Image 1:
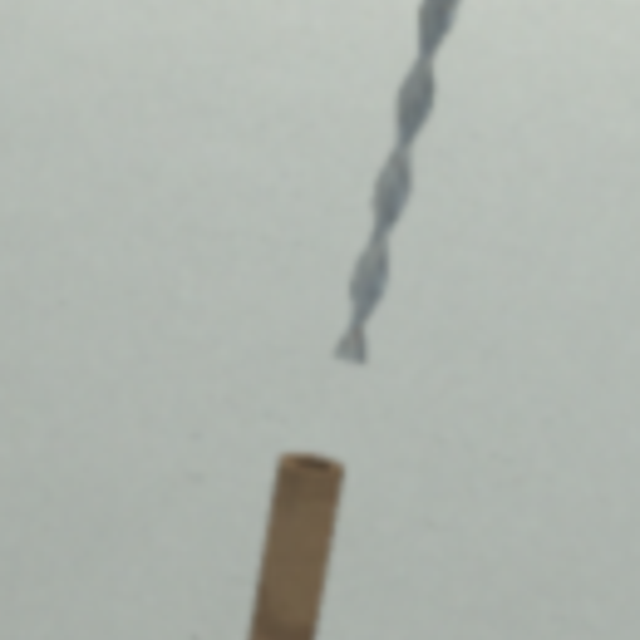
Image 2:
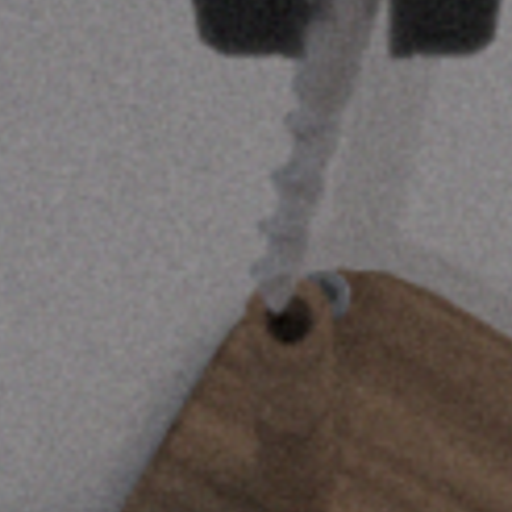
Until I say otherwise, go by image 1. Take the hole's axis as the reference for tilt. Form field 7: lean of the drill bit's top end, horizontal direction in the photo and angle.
Right, 4°

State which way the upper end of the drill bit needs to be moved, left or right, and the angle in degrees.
Left, 4 degrees

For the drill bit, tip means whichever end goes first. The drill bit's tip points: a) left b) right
a

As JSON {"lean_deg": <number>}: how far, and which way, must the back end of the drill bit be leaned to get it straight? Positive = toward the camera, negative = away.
{"lean_deg": 5}

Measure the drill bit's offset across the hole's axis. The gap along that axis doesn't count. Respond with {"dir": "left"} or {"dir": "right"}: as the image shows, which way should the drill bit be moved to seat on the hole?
{"dir": "left"}

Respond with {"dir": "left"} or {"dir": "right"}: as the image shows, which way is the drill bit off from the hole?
{"dir": "right"}

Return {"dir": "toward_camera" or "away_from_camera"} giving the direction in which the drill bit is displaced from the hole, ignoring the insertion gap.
{"dir": "toward_camera"}

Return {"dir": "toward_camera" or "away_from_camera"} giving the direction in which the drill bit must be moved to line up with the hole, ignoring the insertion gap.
{"dir": "away_from_camera"}

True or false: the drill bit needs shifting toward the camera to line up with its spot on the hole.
False
